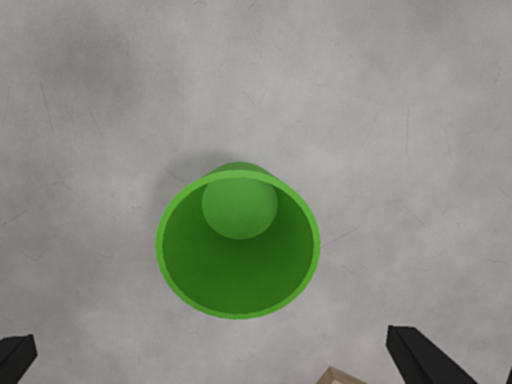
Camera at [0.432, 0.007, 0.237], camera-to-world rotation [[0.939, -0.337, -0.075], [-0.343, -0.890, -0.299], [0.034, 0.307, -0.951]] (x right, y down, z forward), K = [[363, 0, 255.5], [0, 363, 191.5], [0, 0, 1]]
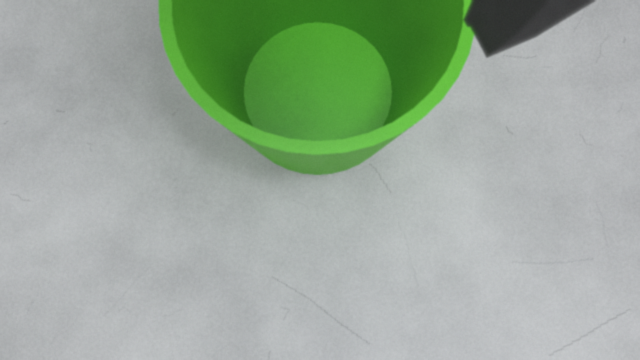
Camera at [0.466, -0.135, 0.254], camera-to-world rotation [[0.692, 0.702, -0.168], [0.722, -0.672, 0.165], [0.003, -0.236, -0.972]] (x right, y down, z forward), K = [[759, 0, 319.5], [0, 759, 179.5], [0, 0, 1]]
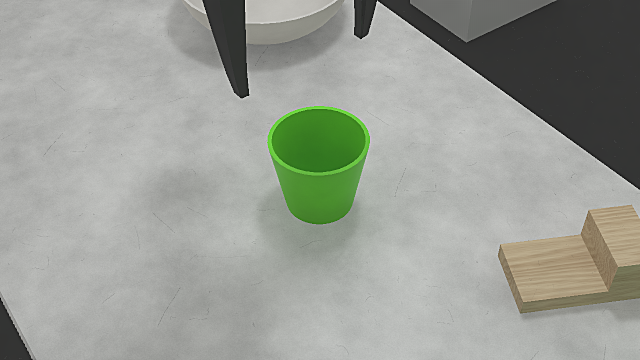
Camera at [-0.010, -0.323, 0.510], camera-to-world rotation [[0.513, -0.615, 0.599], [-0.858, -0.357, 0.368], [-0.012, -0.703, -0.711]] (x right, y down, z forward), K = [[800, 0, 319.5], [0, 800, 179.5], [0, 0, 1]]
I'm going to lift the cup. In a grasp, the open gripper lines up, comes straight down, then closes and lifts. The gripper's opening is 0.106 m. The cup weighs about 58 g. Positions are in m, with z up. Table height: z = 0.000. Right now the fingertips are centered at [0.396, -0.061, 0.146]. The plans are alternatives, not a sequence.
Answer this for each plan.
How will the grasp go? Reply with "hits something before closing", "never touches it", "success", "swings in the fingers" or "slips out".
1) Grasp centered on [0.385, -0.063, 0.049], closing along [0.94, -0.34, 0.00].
hits something before closing
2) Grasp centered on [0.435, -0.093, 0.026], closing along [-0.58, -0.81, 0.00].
slips out
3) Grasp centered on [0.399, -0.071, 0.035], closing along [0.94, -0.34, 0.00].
success
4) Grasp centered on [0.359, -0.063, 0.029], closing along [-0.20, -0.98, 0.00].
slips out
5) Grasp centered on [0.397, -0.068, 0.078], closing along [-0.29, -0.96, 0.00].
never touches it
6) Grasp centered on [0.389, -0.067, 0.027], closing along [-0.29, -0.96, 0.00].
success
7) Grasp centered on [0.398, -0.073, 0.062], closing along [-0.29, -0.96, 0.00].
success
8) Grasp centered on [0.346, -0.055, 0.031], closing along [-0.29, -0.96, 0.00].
never touches it
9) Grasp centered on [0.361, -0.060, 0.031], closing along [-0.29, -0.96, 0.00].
slips out
